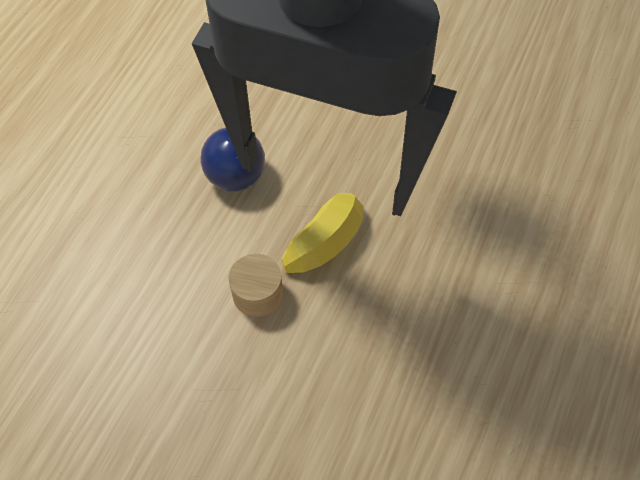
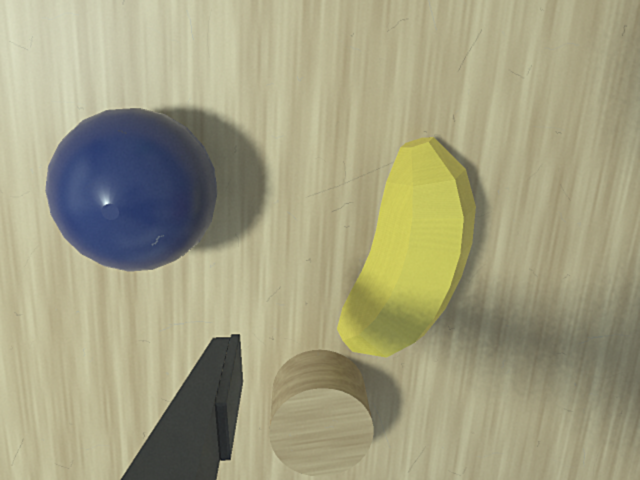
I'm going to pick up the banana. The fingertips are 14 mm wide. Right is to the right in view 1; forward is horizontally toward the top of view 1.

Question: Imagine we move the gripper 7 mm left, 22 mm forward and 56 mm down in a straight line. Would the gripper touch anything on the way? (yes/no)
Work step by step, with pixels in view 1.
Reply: Path of the gripper's tip: (323, 185) to (315, 202)
Height above the table: 78 mm to 22 mm
After 47 mm, a finger hits the ball at (249, 168).
Answer: yes
